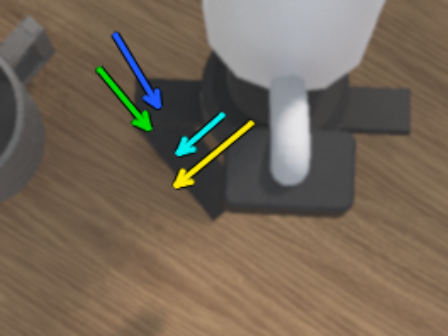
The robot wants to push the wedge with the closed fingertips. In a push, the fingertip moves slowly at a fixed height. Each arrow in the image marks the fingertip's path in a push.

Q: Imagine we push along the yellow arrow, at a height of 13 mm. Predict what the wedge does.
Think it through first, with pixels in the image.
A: The push goes from [251, 123] to [176, 185].
In the image, it goes mostly left.
The center of mass is at [177, 143].
The push's line passes below the center of mass.
Pushing left, below the center of mass, turns it clockwise.
Answer: It slides, and turns clockwise by about 50° (seen from above).
